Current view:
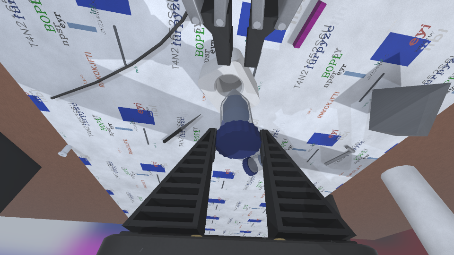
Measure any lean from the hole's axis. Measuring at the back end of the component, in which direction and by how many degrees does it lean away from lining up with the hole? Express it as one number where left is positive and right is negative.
-3°
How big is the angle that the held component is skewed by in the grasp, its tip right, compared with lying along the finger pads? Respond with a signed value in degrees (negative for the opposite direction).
-4
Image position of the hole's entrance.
(228, 87)
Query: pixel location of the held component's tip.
(234, 91)
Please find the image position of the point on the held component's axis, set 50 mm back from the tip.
(236, 125)
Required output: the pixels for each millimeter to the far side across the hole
0.8
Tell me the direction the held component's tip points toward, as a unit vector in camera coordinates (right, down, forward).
[-0.04, -0.71, 0.70]
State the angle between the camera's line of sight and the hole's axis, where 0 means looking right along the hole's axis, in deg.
33°
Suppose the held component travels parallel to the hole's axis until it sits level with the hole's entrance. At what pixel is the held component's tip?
(234, 87)
